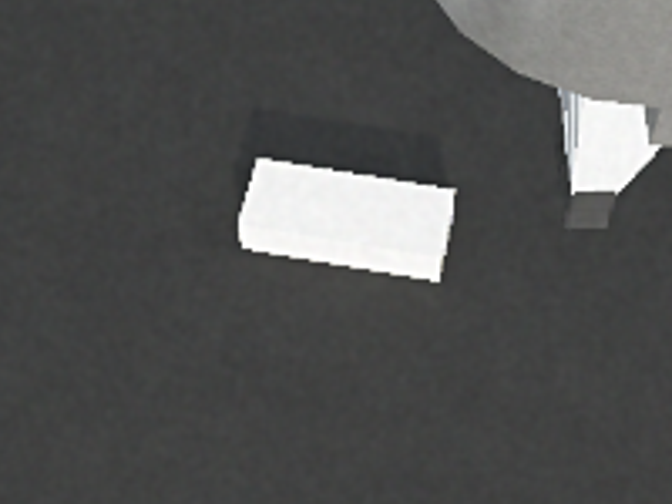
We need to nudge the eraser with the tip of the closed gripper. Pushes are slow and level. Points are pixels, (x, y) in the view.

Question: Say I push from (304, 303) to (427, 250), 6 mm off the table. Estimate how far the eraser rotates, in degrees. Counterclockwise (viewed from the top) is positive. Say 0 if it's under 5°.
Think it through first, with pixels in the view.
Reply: In the view, it goes mostly right.
The center of mass is at (347, 219).
The push's line passes below the center of mass.
Pushing right, below the center of mass, turns it counterclockwise.
Answer: 24
